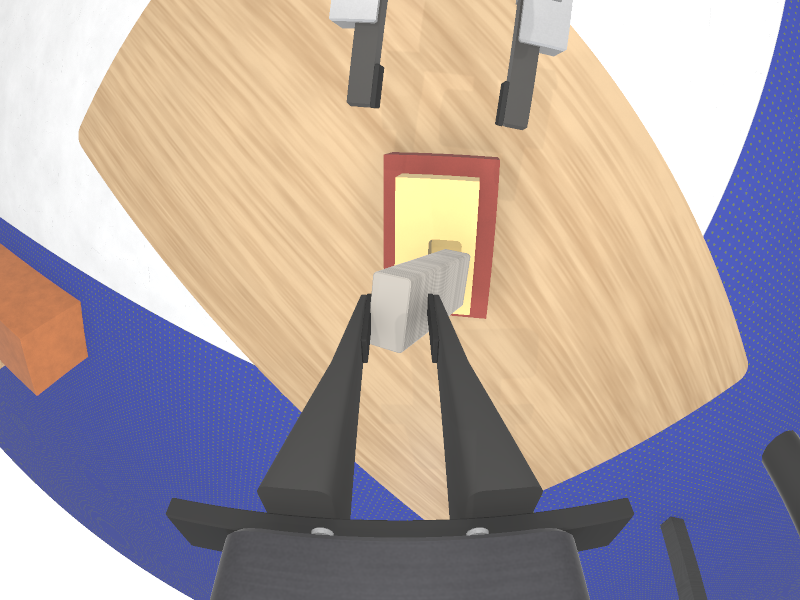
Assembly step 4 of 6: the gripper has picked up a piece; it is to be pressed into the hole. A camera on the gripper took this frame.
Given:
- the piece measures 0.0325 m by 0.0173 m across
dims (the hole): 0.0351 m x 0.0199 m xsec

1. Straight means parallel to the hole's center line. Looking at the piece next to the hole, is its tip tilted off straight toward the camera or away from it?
Its tip is tilted off away from the camera.
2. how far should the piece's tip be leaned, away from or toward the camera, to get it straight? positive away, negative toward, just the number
-6.4°
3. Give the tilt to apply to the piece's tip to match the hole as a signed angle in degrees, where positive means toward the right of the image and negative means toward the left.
-16.7°
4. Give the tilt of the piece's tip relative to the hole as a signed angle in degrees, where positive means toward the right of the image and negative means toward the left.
+16.7°
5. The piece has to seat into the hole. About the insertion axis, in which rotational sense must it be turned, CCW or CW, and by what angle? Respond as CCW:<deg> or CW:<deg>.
CCW:3.0
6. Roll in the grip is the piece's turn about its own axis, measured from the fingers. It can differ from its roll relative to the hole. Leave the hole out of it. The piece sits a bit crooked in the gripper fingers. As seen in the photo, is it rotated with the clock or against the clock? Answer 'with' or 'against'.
with
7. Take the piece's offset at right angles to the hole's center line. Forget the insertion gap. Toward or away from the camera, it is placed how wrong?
Too far away from the camera
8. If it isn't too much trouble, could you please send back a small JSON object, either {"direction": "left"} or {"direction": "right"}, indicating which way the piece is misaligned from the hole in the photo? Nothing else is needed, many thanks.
{"direction": "right"}
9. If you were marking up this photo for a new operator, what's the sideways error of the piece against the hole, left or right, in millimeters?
Right, 7 mm
